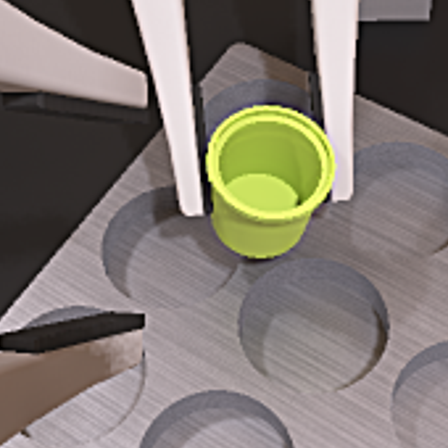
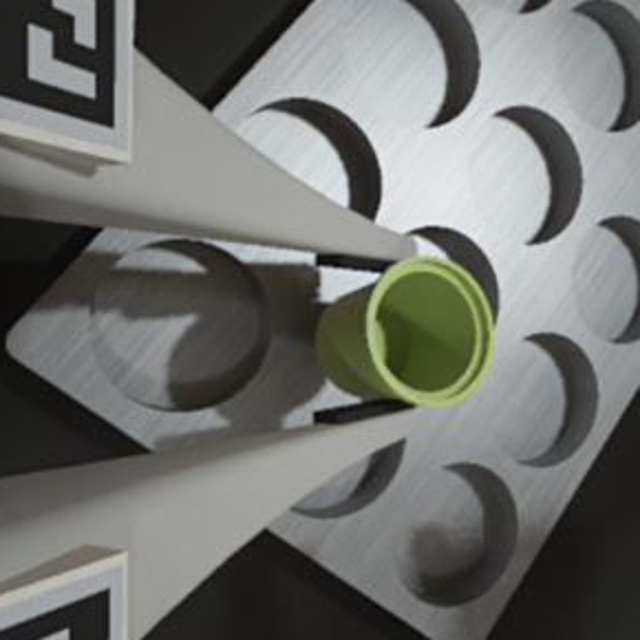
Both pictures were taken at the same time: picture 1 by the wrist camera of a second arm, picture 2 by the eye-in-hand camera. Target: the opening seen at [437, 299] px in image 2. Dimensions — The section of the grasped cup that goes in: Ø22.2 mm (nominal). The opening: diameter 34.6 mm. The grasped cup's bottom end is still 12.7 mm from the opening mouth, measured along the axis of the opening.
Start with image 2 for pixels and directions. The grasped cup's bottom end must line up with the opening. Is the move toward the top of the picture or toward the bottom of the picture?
up
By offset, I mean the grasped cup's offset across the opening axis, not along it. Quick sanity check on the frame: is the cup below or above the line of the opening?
Below
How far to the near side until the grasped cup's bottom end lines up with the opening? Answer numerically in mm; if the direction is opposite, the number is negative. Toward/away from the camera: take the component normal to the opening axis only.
-22.7
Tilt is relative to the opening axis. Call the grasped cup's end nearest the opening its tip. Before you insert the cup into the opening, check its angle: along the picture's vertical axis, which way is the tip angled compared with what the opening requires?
Down
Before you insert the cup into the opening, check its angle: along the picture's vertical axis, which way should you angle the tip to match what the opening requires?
Up
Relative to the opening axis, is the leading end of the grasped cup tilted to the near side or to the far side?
near side
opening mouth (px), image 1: [313, 323]
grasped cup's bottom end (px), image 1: [258, 214]
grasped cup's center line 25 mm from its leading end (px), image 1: [271, 161]
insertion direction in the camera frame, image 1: [0.08, 0.54, 0.84]
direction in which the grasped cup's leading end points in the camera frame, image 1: [-0.07, 0.45, 0.89]
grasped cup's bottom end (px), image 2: [365, 344]
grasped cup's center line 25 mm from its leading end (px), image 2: [433, 330]
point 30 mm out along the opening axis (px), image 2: [506, 298]
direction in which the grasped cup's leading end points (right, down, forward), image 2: [-0.59, 0.11, 0.80]
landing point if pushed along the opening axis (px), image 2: [343, 341]
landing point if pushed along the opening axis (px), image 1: [261, 242]
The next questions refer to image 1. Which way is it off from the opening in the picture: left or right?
Left
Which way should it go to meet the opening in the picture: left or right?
Right
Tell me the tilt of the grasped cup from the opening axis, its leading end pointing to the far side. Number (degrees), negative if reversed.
6
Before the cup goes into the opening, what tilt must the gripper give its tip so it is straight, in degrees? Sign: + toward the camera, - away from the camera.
+6°
